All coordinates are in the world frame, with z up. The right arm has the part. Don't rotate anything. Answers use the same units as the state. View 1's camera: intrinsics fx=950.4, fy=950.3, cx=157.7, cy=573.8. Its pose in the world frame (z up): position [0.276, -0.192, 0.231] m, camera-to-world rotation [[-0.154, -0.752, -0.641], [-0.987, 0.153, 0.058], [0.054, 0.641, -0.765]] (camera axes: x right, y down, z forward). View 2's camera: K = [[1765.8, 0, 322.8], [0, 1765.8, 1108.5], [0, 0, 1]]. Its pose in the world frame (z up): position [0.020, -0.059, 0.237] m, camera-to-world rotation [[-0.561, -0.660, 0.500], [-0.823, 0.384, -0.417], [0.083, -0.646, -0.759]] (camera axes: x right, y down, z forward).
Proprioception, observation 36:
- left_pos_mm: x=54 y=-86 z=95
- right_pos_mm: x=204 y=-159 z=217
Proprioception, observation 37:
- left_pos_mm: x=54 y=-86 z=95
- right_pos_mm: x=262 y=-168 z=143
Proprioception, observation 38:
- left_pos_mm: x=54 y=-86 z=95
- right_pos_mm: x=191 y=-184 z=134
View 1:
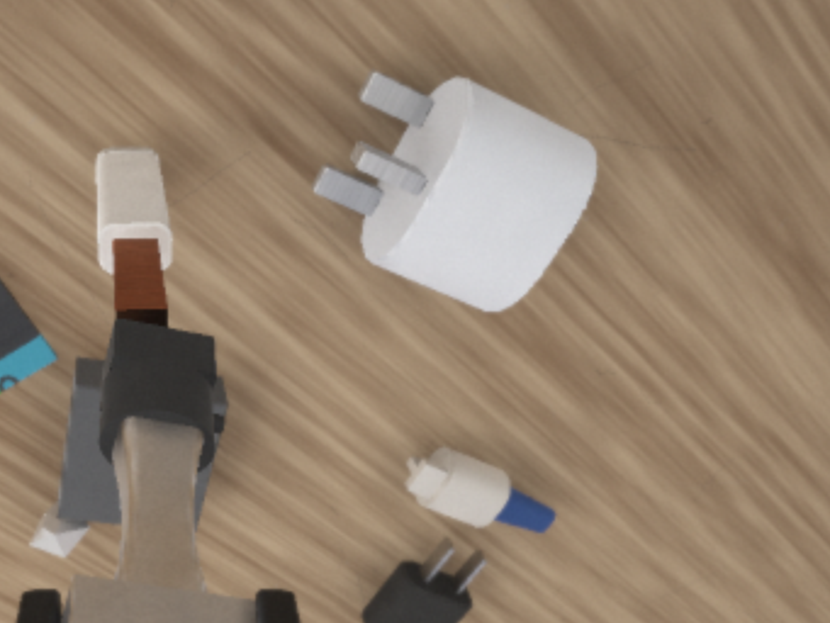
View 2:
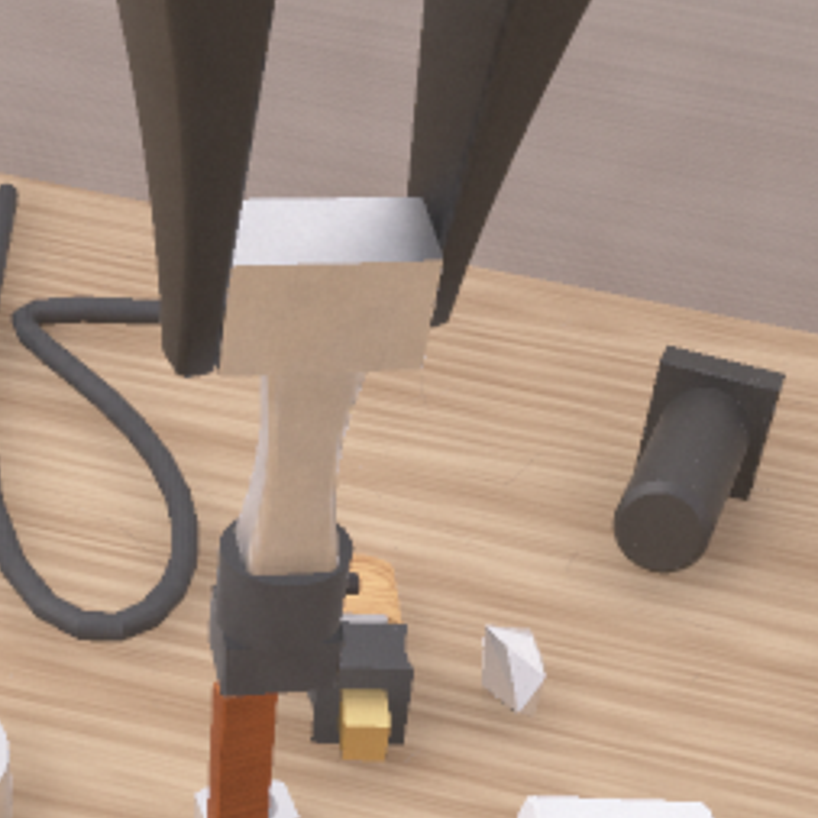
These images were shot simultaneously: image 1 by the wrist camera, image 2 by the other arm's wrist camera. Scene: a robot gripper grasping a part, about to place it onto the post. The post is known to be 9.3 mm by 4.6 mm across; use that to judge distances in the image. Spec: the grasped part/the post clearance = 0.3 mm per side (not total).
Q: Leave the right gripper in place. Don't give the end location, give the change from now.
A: x=0 y=0 z=0
